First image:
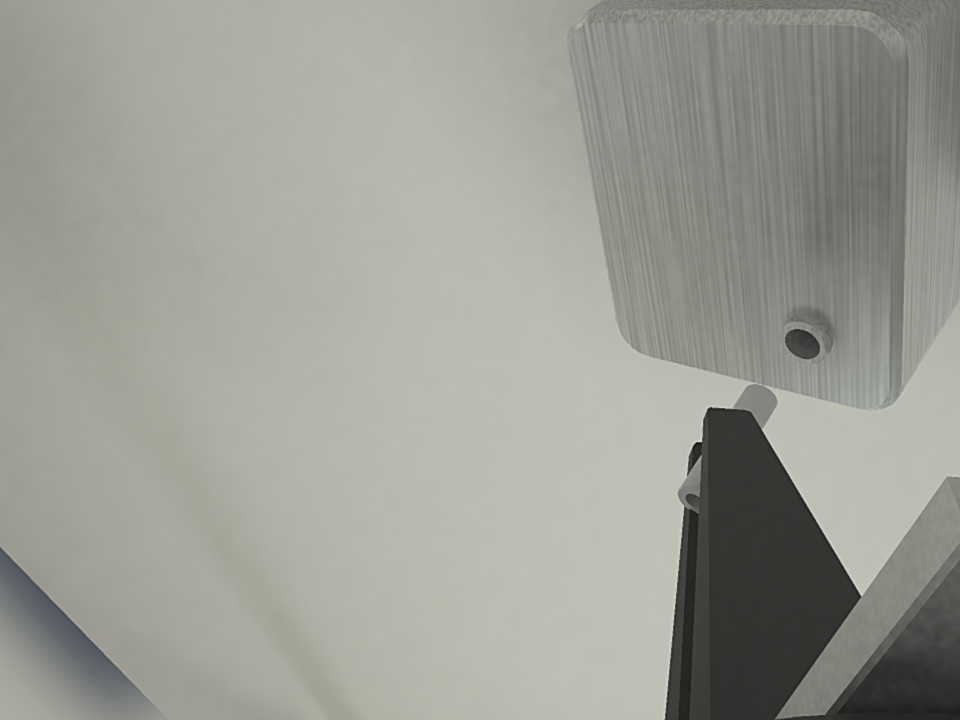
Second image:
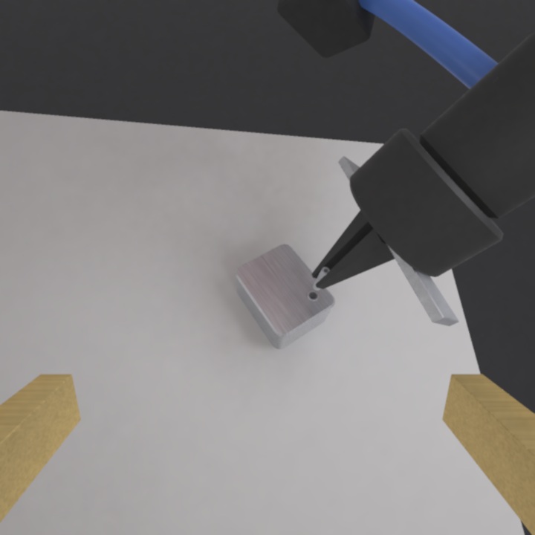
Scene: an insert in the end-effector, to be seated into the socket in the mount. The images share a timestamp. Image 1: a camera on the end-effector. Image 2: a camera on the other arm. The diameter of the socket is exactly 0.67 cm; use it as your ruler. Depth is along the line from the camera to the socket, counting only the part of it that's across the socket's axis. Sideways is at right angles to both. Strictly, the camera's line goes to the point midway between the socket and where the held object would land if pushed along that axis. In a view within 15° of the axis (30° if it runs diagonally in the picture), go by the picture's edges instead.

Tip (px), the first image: (760, 397)
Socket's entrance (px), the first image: (802, 344)
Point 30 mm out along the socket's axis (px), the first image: (724, 446)
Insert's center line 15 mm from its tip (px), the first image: (723, 455)
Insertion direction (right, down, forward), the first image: [0.61, -0.57, 0.55]
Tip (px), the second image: (316, 287)
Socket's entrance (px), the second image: (313, 295)
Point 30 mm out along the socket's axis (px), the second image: (320, 277)
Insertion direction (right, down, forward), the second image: [-0.03, 0.51, 0.86]
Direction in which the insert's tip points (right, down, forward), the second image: [-0.09, 0.51, 0.86]
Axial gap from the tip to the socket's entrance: 16 mm
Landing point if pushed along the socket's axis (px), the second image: (313, 296)
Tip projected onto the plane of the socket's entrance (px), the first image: (800, 345)
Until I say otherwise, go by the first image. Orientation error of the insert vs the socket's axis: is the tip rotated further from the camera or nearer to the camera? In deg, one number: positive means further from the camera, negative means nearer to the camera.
-1
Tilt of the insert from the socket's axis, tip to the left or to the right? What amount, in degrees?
4° left
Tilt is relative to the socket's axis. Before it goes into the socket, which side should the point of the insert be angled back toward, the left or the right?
It should be angled back toward the right.
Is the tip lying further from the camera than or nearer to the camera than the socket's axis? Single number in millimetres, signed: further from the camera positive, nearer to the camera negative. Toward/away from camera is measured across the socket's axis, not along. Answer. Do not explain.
1
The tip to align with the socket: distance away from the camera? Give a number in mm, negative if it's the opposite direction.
-1
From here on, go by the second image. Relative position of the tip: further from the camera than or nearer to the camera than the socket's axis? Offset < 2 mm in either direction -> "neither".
neither
